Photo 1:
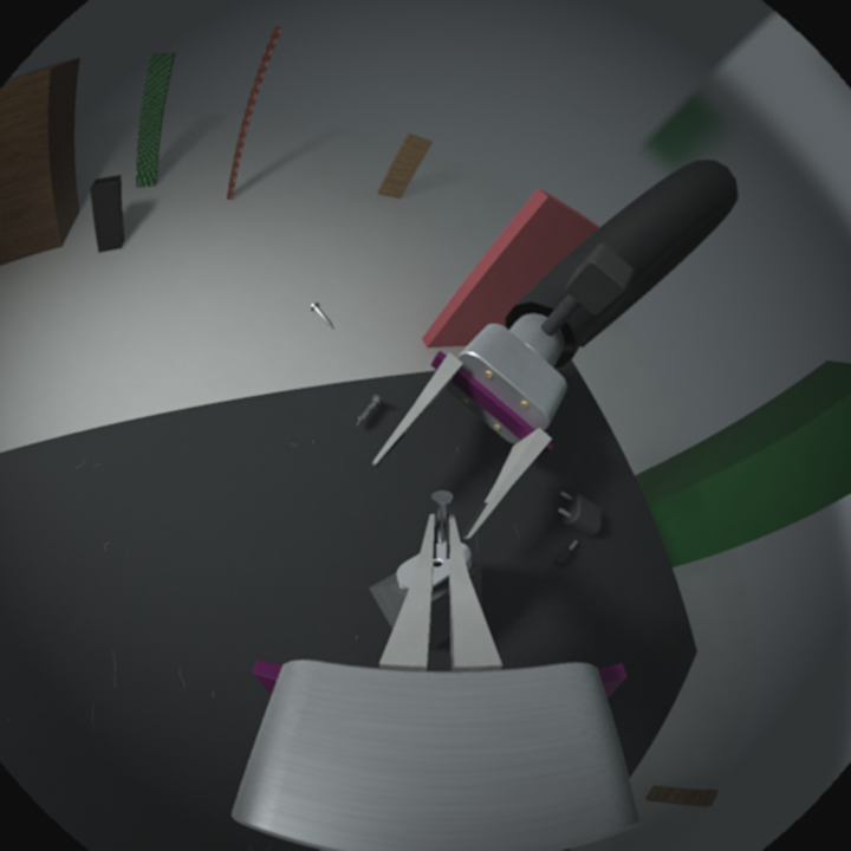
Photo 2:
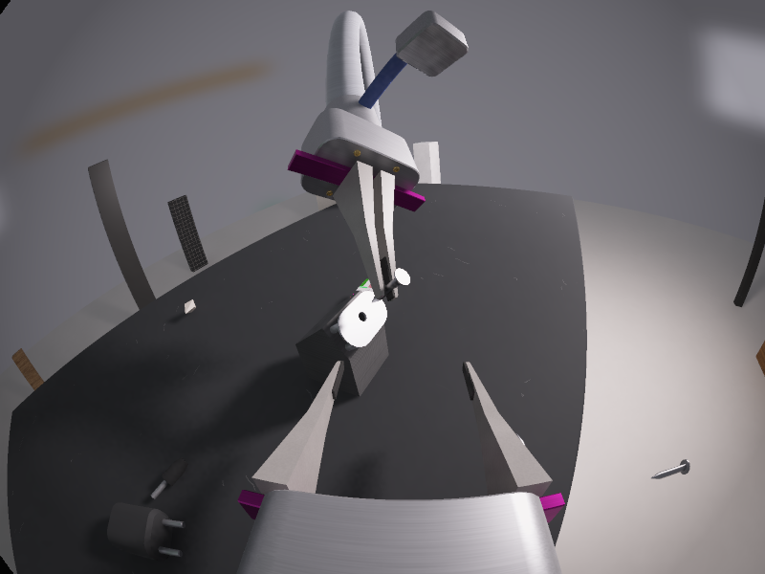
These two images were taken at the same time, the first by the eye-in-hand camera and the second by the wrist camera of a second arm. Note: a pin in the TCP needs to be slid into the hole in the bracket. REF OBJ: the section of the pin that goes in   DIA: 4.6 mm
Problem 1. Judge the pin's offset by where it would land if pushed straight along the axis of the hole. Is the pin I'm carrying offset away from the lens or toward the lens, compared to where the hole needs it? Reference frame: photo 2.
It's offset toward the lens.
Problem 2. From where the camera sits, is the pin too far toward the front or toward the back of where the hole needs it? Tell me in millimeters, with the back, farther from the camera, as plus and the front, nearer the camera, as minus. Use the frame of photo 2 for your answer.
-1.1 mm
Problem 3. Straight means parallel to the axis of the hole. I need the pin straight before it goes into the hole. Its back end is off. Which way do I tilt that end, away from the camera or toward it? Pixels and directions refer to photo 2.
Away from the camera.
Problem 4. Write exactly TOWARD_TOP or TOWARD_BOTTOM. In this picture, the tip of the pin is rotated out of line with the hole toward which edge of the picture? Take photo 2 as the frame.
TOWARD_BOTTOM
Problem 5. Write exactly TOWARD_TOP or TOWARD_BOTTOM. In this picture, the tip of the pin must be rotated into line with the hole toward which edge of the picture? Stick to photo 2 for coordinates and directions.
TOWARD_TOP
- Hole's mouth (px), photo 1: (437, 563)
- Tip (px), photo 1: (441, 546)
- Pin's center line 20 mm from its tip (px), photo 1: (441, 515)
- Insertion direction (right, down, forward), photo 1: [0.10, 0.96, 0.28]
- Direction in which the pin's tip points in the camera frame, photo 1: [0.01, 0.94, 0.35]
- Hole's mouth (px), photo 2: (362, 316)
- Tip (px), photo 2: (371, 302)
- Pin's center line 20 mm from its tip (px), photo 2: (390, 286)
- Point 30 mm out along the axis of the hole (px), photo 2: (393, 299)
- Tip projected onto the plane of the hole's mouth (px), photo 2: (357, 310)
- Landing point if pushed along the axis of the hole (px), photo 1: (443, 567)
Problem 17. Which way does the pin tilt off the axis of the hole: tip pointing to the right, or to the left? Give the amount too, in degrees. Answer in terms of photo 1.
5 degrees left
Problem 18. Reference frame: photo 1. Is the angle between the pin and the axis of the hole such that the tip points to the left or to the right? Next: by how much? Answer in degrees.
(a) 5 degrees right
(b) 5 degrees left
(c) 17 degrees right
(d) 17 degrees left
b
